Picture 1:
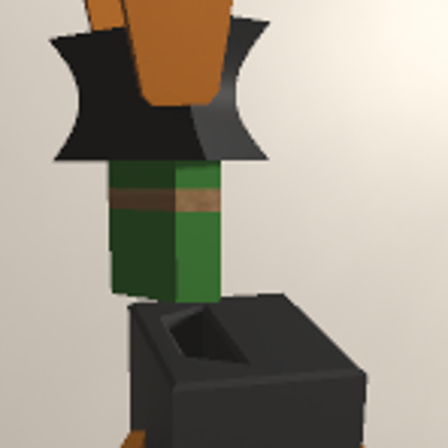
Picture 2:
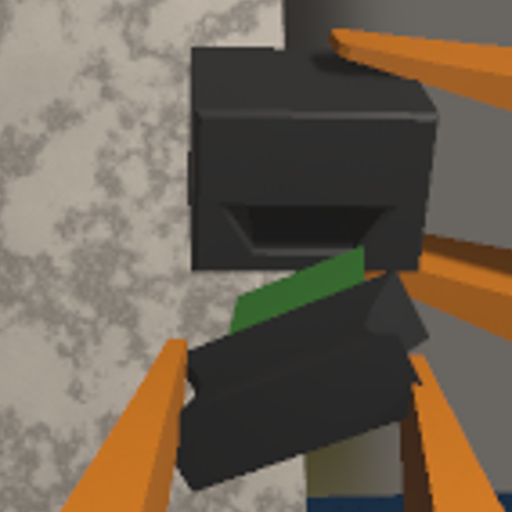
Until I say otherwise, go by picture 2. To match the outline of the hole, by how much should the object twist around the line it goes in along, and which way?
Clockwise, 29°.

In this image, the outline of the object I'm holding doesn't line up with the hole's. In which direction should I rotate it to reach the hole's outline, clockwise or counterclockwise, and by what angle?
Clockwise, 29°.

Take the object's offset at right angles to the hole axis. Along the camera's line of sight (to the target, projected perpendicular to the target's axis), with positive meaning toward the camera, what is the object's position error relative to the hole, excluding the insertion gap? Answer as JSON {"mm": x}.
{"mm": -7}

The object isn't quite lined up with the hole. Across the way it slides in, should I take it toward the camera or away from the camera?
toward

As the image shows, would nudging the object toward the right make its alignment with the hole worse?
No

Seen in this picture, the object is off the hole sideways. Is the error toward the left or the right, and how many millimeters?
Toward the left, 2 mm

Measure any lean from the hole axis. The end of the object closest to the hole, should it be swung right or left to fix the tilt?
It should be swung left.

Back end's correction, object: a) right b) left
a

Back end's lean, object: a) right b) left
b

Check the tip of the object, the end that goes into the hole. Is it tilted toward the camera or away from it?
Away from it
